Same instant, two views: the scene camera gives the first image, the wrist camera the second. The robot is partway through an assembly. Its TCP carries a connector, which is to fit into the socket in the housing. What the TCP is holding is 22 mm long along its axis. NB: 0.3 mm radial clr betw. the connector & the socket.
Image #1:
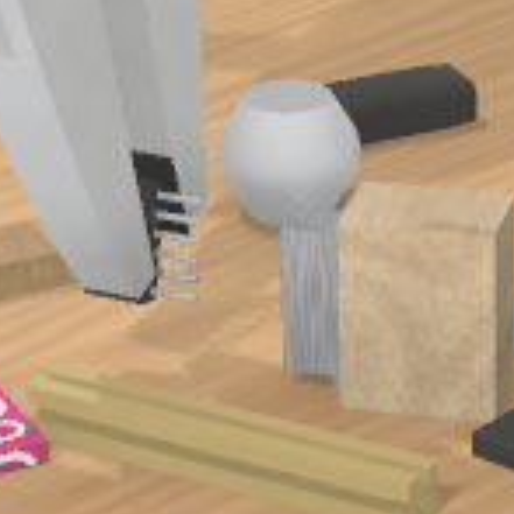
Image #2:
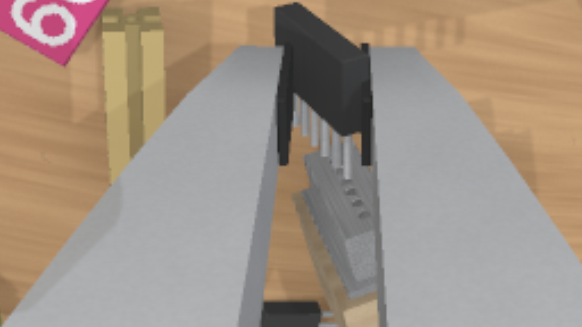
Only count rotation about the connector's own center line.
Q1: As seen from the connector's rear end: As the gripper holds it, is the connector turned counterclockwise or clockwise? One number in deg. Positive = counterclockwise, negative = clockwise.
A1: +30
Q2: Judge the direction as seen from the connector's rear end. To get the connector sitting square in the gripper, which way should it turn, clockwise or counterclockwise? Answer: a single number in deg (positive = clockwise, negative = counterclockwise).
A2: +30
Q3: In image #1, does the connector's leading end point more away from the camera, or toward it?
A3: toward
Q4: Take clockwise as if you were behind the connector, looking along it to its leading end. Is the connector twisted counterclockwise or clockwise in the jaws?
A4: counterclockwise
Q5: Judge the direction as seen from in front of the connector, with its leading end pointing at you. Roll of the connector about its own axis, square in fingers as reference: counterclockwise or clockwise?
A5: clockwise
